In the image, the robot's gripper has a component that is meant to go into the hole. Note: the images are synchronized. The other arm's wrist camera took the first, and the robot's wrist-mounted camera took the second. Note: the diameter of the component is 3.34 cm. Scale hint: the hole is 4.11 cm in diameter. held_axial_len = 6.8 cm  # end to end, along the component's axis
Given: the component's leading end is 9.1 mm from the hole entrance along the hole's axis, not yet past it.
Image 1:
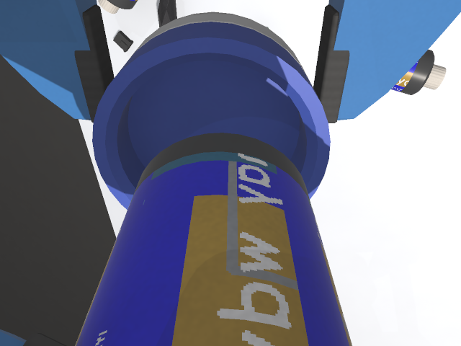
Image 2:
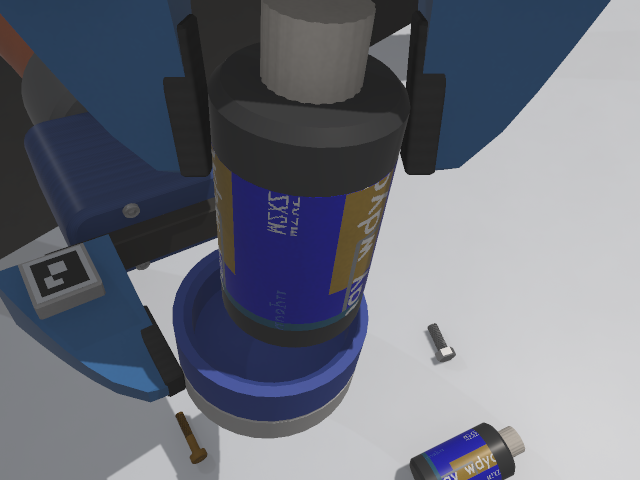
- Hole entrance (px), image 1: (212, 159)
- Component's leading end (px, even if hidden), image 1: (222, 202)
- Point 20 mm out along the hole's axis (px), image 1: (206, 223)
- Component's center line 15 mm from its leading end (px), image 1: (219, 259)
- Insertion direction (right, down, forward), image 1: [0.00, -0.57, 0.82]
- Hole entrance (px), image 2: (272, 306)
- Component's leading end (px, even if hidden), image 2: (292, 292)
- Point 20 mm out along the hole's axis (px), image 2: (276, 254)
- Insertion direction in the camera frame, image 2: [-0.11, 0.69, 0.71]
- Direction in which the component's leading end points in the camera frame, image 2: [-0.10, 0.70, 0.71]
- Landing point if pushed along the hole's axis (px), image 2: (289, 314)
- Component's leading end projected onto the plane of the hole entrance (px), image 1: (222, 176)
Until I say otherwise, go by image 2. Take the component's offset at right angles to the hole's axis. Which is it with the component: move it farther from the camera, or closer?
Move it farther from the camera, 2.3 mm.
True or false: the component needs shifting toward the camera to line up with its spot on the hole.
False
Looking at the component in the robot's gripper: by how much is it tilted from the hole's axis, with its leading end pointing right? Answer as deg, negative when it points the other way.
1
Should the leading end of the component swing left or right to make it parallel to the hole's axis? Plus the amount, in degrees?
Left, 1 deg
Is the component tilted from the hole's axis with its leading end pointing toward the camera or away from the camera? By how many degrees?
0 deg
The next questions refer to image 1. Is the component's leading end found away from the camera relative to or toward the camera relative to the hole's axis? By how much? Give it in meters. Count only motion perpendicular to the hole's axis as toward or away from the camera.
Away, 0.0043 m
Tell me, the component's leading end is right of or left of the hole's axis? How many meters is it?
Right, 0.0026 m
